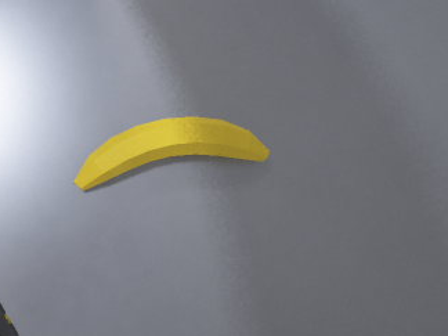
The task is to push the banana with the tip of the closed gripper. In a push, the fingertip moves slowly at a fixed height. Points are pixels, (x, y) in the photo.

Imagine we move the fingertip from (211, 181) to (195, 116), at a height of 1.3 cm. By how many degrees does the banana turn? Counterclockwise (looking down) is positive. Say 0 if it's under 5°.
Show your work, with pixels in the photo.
In the photo, it goes mostly up.
The center of mass is at (169, 145).
The push's line passes right of the center of mass.
Pushing up, right of the center of mass, turns it counterclockwise.
Answer: 37
